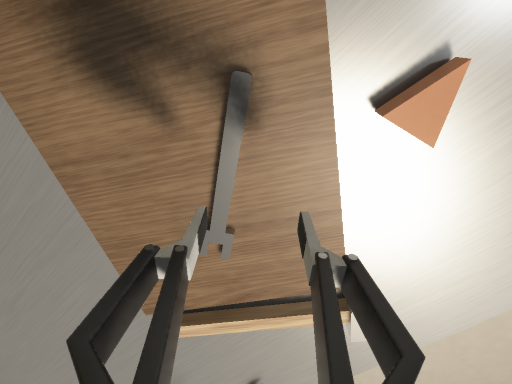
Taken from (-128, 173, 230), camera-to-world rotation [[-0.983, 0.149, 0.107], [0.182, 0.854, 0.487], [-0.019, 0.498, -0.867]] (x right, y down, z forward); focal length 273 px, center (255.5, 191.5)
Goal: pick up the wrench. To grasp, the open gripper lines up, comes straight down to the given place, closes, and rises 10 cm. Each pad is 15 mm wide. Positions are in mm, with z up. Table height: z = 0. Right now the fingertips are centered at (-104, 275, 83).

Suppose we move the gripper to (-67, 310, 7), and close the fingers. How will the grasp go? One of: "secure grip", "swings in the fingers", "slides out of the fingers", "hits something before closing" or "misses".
secure grip
